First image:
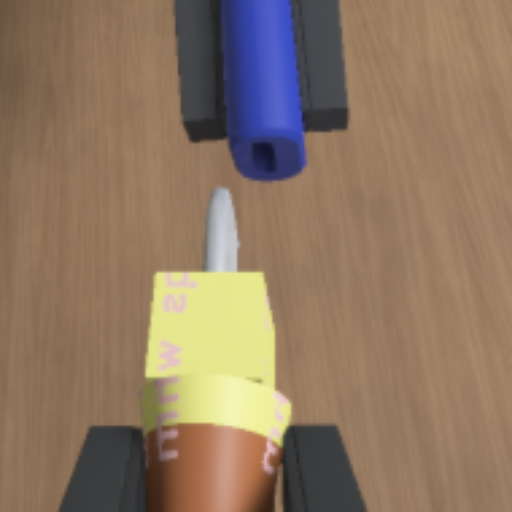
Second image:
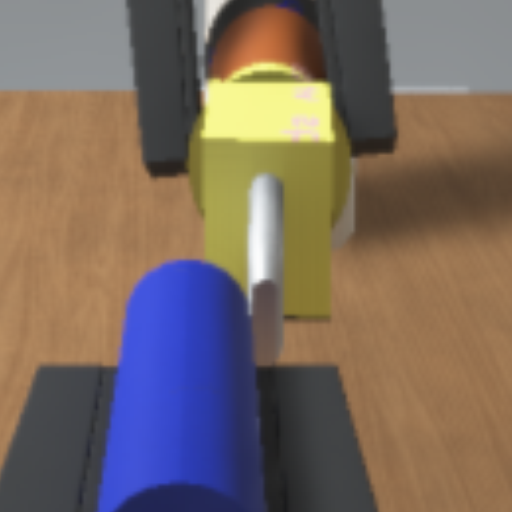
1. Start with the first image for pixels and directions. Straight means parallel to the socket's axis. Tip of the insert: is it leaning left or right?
Right.
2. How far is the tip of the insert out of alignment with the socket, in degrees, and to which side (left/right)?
4 degrees, right
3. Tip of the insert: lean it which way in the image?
Left
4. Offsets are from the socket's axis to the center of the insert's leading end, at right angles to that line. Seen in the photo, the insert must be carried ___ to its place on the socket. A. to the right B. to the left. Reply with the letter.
A
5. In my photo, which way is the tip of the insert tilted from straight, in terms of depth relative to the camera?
Away from the camera
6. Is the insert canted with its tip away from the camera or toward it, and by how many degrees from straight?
Tip away from the camera, 10°
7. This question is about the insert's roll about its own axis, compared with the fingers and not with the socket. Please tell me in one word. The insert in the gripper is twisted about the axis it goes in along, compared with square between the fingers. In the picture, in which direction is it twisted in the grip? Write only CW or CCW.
CCW
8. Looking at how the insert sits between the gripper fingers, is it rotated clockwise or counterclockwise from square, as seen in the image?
Counterclockwise
